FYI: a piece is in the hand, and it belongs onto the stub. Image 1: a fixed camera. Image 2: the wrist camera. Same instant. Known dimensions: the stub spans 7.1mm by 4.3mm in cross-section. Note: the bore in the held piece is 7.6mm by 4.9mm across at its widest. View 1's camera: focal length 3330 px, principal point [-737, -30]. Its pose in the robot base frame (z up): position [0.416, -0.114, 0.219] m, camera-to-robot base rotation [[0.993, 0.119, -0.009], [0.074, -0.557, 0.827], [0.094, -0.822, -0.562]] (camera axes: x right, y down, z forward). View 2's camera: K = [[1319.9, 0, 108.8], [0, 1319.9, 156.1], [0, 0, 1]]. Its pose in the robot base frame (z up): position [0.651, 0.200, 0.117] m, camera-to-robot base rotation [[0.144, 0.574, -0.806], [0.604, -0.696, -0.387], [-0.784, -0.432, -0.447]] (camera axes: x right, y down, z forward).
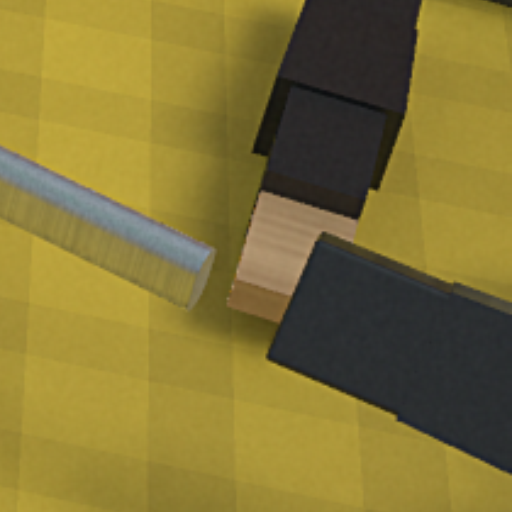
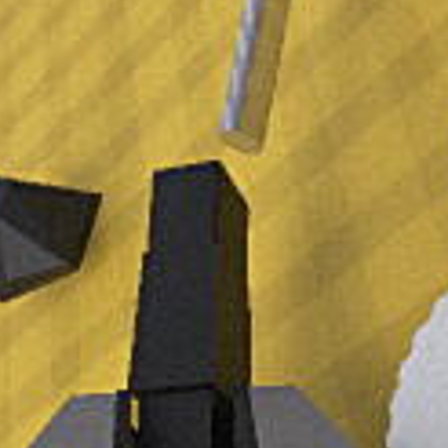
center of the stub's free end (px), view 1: [201, 280]
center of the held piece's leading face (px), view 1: [293, 294]
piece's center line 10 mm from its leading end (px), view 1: [396, 337]
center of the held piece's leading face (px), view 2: [201, 188]
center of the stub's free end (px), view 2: [240, 142]
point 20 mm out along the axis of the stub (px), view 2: [215, 273]
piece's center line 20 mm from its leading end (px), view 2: [195, 322]
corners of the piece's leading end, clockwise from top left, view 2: [150, 169], [219, 157], [250, 206], [184, 216]
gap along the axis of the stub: 8.8 mm
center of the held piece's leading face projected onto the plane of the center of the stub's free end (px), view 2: [213, 131]
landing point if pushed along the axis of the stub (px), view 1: [207, 252]
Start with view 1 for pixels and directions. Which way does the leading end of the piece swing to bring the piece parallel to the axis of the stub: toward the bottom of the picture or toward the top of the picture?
up
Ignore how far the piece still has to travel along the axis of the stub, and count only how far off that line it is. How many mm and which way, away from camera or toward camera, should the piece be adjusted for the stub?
3.3 mm away from the camera.
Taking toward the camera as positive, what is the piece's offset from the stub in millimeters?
3.3 mm
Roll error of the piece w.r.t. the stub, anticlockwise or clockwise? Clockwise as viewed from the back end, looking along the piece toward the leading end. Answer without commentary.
clockwise
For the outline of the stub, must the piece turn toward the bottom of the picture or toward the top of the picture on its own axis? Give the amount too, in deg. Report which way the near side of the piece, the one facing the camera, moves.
29 degrees down
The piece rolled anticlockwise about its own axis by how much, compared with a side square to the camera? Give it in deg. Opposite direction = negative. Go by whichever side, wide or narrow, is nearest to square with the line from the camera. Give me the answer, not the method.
+7
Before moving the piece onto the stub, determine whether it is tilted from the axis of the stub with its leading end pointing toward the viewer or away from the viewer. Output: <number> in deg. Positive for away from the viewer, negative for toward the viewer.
-9
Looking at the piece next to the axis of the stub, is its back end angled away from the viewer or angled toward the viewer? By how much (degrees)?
9 degrees away
